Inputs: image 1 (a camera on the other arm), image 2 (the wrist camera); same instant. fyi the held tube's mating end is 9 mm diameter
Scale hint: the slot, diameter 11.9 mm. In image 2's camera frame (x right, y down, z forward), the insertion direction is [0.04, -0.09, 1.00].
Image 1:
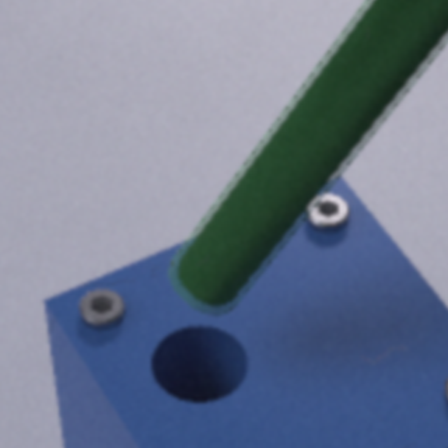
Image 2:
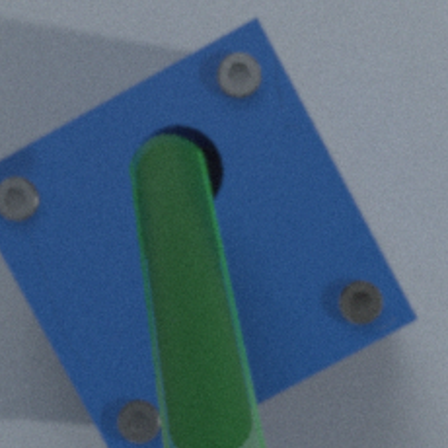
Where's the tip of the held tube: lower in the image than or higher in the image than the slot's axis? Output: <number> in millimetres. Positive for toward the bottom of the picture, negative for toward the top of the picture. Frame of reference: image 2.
0

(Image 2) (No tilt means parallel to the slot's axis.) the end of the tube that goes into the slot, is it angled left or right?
left

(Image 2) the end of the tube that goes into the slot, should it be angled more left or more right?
right

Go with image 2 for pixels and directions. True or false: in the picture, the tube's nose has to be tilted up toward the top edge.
False

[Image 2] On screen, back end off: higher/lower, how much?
Lower, 31.5°
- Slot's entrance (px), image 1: [199, 363]
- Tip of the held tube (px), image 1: [199, 288]
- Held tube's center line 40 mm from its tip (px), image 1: [409, 17]
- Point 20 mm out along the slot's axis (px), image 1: [198, 253]
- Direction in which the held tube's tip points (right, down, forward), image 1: [-0.52, 0.57, 0.64]
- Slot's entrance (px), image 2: [177, 171]
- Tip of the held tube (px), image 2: [166, 165]
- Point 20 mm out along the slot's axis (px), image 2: [164, 162]
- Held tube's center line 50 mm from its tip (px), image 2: [211, 430]
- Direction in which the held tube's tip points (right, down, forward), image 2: [-0.12, -0.59, 0.80]
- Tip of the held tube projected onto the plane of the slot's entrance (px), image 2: [176, 172]
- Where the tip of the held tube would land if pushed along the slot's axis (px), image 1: [200, 364]

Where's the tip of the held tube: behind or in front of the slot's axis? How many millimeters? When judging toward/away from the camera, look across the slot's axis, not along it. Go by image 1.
0 mm

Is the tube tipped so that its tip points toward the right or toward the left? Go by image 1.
Its tip points toward the left.

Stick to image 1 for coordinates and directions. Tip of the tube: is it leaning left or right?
Left.
